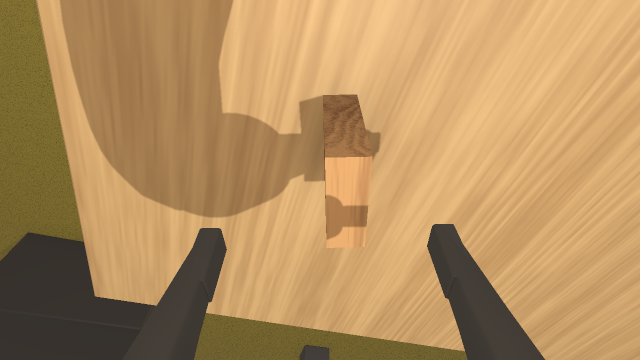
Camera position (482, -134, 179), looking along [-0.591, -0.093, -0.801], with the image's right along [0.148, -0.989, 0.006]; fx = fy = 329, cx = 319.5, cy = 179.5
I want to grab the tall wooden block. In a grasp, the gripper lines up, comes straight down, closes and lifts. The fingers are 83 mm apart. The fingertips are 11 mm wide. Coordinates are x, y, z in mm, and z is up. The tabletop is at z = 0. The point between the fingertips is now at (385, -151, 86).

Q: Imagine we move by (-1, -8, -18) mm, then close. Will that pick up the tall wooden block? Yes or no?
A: No

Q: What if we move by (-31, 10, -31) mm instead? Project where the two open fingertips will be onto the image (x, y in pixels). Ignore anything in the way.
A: (220, 234) and (375, 231)

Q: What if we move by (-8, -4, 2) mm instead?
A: (233, 257) and (432, 254)

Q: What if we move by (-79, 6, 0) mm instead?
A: (217, 337) and (369, 334)

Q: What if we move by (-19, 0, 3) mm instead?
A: (224, 273) and (415, 269)

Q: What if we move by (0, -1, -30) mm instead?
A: (240, 193) and (413, 190)

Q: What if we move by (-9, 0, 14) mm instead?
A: (216, 281) and (431, 277)

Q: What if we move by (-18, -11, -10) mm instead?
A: (255, 253) and (433, 250)
